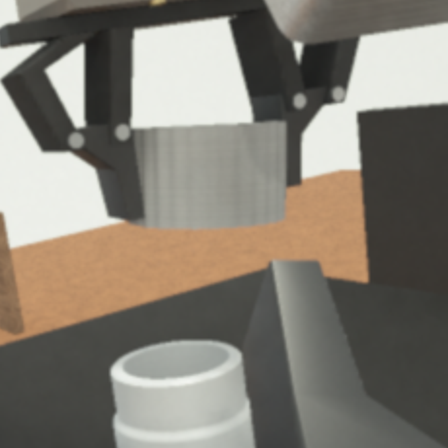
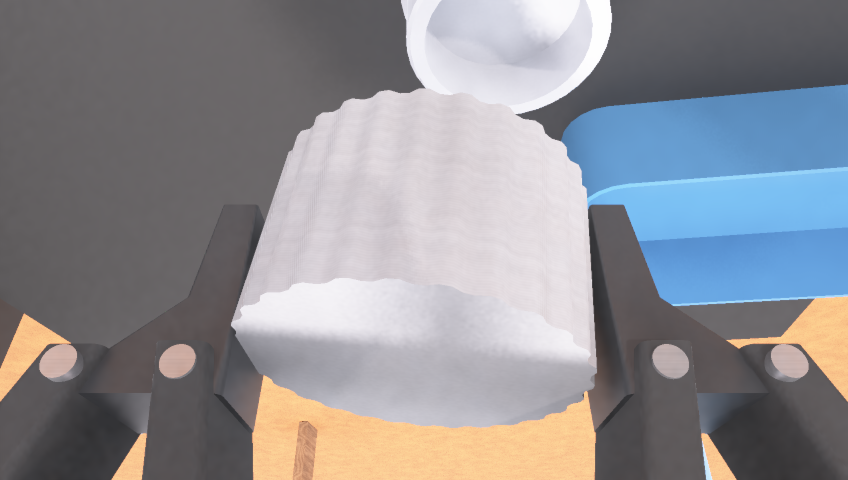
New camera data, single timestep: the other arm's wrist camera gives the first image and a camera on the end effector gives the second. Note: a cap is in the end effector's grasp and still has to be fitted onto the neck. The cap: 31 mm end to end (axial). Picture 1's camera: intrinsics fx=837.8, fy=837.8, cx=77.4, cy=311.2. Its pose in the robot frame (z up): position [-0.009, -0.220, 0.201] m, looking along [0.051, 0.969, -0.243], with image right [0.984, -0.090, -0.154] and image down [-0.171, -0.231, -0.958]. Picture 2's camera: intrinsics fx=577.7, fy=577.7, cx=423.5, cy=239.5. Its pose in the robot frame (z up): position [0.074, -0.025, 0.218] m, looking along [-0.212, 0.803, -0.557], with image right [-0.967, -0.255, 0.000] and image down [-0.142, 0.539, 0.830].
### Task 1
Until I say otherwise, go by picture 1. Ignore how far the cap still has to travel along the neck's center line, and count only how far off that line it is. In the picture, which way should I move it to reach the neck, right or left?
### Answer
left

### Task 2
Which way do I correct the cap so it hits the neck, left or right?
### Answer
left

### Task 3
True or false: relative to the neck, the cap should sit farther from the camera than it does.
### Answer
False

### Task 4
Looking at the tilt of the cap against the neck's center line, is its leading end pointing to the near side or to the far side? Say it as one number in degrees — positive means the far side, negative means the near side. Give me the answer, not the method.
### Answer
-2.3

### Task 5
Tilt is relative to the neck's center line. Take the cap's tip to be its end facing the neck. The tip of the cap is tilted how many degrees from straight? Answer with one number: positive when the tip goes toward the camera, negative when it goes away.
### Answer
+2.3°

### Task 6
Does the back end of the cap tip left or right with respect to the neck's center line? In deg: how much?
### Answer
right, 6.2 deg

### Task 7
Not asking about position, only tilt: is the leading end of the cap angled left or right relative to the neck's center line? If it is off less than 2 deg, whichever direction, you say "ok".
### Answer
left
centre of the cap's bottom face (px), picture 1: [205, 219]
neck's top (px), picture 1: [175, 360]
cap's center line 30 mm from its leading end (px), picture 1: [204, 126]
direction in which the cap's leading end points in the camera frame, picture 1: [0.04, 0.97, 0.22]
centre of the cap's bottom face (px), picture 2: [432, 204]
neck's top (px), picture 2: [507, 44]
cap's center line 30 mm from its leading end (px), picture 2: [411, 367]
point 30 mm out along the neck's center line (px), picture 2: [520, 144]
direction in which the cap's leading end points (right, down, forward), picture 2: [0.11, -0.82, 0.56]
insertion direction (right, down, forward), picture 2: [0.00, -0.83, 0.56]
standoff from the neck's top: 45.7 mm
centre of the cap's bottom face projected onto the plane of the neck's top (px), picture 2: [431, 37]
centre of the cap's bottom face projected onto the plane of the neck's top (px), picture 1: [221, 349]

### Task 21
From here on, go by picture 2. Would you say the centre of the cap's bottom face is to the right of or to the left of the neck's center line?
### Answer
left

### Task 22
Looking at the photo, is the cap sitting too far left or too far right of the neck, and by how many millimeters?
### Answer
Too far left, 16.5 mm
